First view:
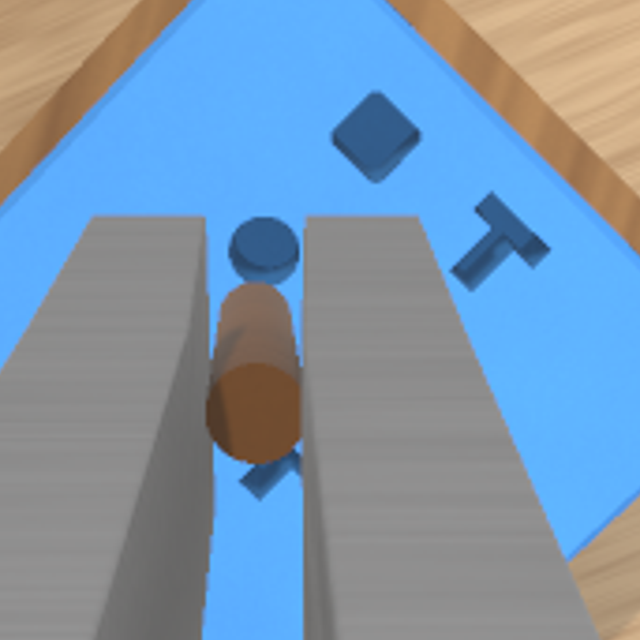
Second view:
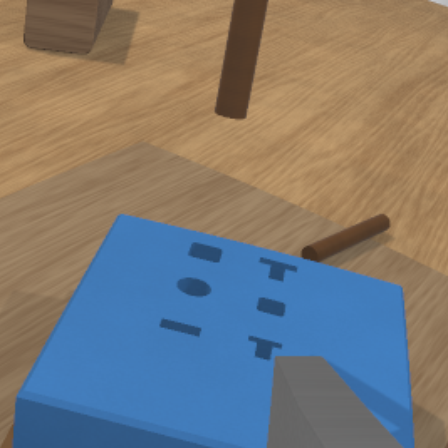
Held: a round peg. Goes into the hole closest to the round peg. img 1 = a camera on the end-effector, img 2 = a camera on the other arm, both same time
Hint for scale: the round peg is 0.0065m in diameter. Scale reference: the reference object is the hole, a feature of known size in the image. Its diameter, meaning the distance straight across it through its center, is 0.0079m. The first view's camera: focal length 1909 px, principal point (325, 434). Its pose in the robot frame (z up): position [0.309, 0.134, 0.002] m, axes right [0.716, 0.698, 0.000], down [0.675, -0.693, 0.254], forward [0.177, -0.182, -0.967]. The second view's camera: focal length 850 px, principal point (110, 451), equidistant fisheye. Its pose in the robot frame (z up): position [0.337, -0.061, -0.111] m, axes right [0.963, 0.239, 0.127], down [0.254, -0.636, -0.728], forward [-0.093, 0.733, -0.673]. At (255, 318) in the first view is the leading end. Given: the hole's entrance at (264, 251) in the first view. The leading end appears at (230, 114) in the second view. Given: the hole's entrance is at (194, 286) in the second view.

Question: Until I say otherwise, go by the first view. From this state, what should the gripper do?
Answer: Swing the round peg's tail end 2° left and 4° down in the image, pivoting on its leading end. Move the round peg 0.8 mm down in the image. Then guide it straight in.
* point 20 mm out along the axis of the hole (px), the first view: (258, 283)
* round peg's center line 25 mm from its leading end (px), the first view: (255, 357)
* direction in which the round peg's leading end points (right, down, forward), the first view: [-0.04, -0.18, 0.98]
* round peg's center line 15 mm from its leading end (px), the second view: (243, 43)
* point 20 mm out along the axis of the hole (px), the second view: (211, 208)
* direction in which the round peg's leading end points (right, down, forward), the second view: [-0.12, 0.78, 0.61]
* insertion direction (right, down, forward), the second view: [-0.13, 0.73, 0.67]
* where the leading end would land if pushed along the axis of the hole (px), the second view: (193, 284)
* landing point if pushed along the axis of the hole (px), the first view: (268, 245)
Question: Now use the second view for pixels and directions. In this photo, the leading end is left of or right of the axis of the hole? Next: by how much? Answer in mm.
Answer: 0.1 mm left
